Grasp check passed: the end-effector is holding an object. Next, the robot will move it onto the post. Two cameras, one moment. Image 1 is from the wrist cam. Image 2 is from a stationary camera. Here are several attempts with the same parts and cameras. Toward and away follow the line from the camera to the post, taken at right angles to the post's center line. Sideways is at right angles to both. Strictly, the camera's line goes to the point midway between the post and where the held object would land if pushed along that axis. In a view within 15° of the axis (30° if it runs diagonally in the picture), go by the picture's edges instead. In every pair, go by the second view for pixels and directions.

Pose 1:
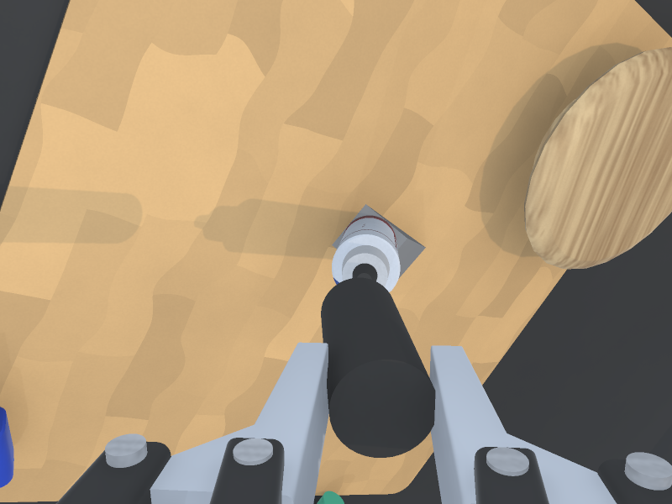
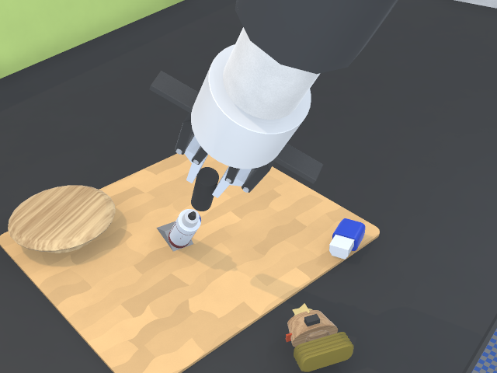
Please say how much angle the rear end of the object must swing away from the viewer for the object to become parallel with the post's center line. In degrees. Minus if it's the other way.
-5

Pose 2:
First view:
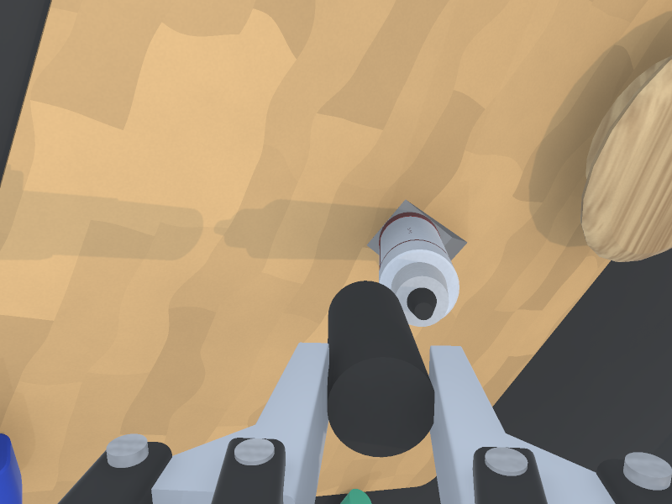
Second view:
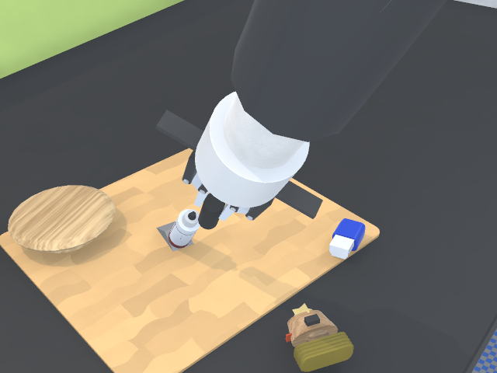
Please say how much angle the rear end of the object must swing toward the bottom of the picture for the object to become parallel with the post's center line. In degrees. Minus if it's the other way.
+1

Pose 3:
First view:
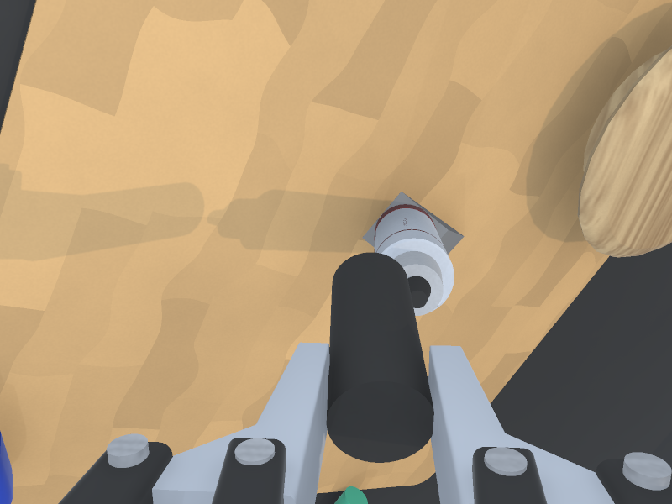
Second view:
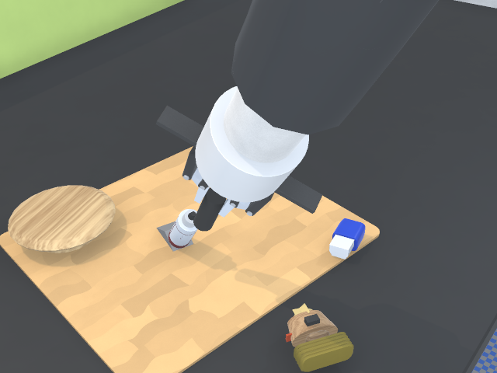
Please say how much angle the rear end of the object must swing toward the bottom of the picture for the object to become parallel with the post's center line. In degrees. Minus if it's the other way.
+13

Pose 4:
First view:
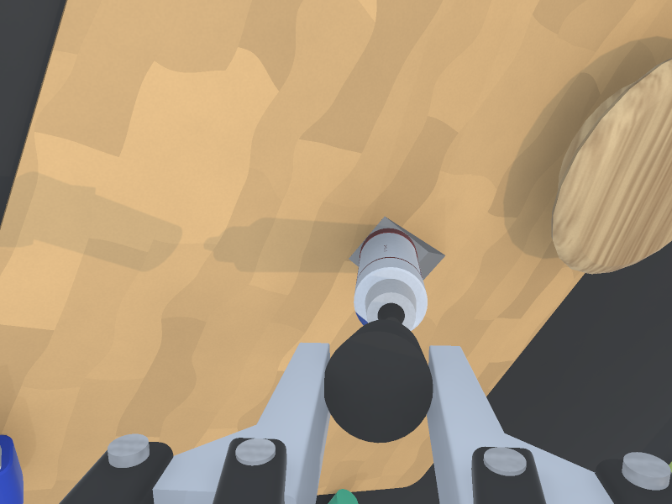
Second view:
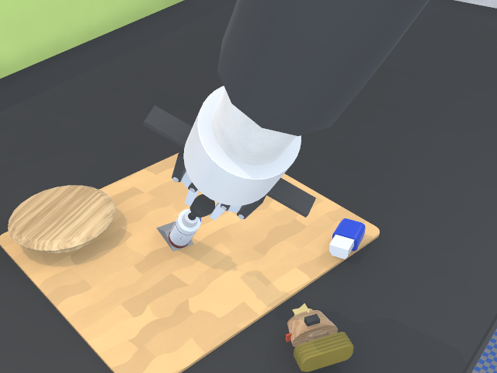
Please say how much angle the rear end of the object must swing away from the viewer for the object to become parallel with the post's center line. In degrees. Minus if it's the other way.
+18

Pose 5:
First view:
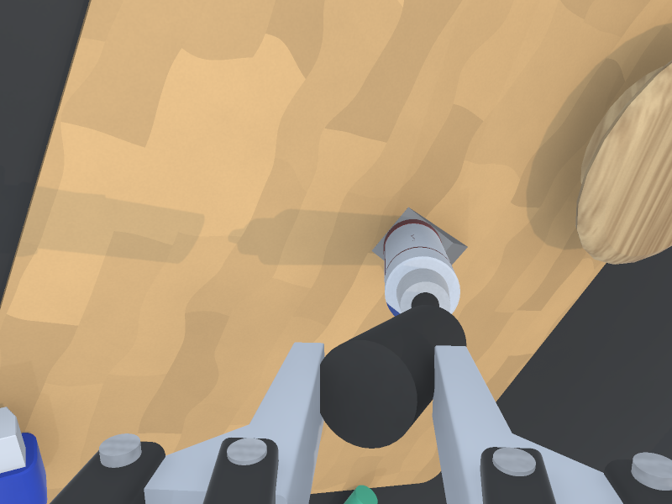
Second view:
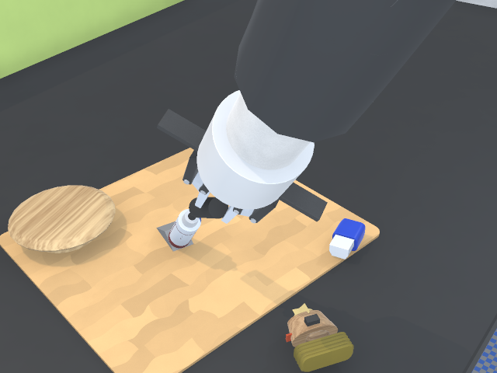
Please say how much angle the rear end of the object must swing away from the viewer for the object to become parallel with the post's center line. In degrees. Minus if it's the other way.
+11

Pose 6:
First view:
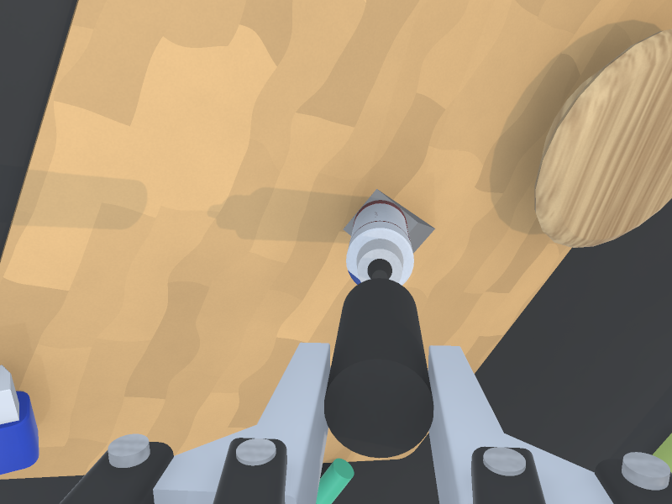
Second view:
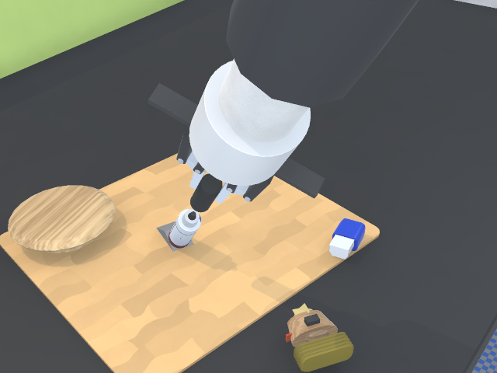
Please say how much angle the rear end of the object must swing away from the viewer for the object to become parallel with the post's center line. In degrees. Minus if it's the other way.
0
